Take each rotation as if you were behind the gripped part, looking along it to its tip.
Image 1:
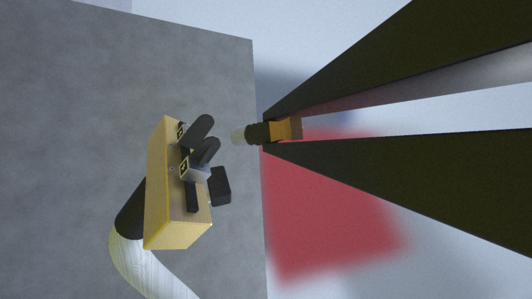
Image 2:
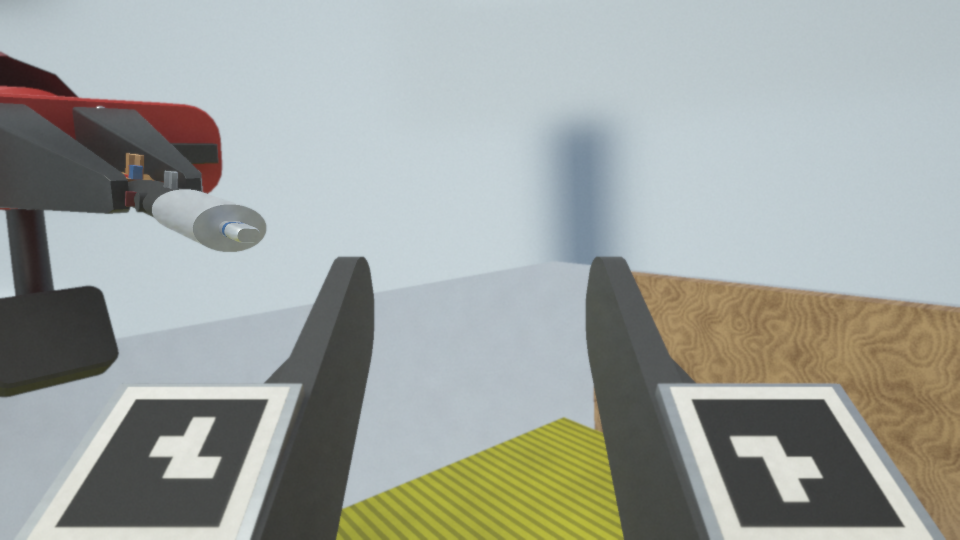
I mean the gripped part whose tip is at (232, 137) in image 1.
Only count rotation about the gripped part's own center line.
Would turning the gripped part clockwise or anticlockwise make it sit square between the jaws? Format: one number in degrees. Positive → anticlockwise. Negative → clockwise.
-7
